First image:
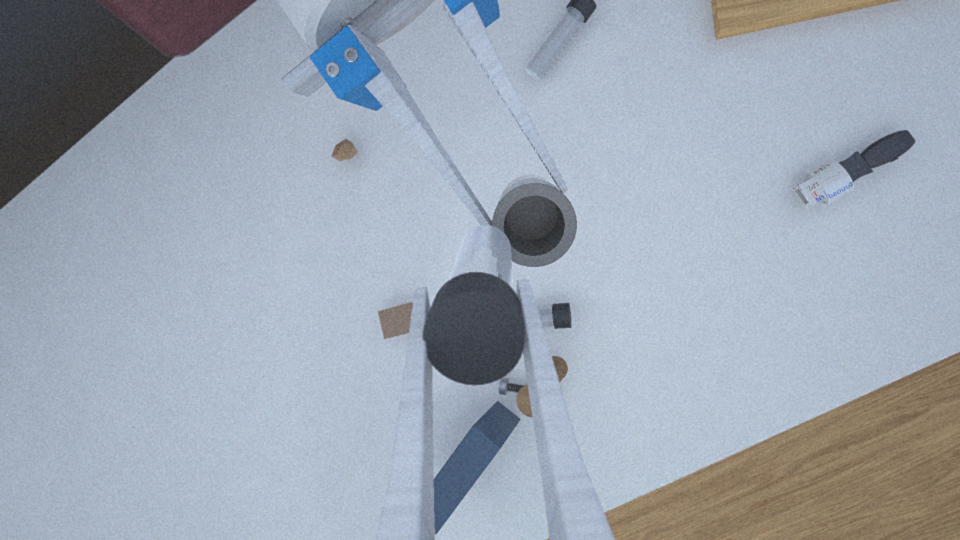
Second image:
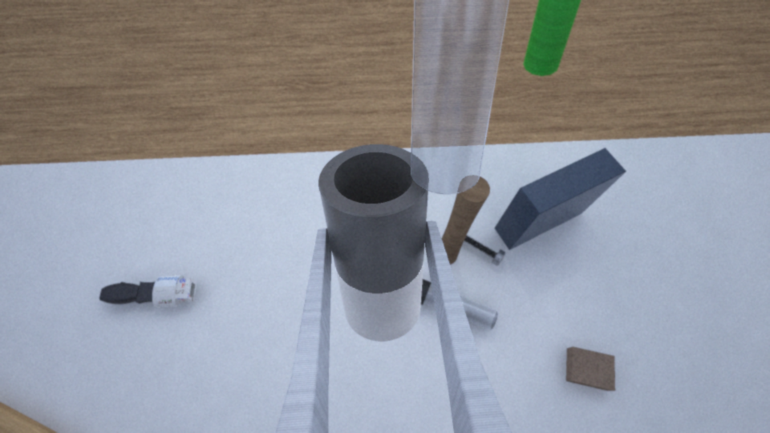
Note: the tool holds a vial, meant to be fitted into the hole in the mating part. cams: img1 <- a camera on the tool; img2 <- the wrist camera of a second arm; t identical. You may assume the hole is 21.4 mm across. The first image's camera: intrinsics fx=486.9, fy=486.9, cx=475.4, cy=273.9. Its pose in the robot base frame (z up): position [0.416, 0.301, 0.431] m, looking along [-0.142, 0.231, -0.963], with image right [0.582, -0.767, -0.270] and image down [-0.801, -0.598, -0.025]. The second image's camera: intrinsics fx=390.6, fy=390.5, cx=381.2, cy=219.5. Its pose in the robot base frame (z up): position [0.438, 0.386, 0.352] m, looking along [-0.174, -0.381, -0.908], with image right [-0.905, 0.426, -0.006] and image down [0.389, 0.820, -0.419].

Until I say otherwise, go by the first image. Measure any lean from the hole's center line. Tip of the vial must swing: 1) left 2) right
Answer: 2
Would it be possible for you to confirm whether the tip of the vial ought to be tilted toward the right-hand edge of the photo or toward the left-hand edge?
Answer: It ought to be tilted toward the right-hand edge.
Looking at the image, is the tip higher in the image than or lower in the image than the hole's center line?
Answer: Lower
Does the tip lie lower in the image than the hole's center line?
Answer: Yes
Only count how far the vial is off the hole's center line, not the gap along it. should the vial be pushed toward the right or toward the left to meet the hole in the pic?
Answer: toward the right
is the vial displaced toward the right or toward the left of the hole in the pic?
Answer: toward the left
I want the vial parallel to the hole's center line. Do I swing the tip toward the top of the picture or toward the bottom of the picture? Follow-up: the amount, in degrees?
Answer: Down, 3.5 degrees
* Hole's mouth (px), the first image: [534, 226]
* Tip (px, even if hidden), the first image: [485, 249]
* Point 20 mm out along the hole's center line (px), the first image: [536, 235]
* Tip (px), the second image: [444, 175]
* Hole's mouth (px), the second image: [373, 176]
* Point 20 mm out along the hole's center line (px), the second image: [368, 110]
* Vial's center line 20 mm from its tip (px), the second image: [451, 104]
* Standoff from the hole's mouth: 1 mm
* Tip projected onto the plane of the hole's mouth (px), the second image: [444, 177]
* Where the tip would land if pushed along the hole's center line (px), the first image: [485, 248]
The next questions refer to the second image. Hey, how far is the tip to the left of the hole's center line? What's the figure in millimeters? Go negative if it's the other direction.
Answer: -19
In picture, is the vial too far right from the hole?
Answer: Yes
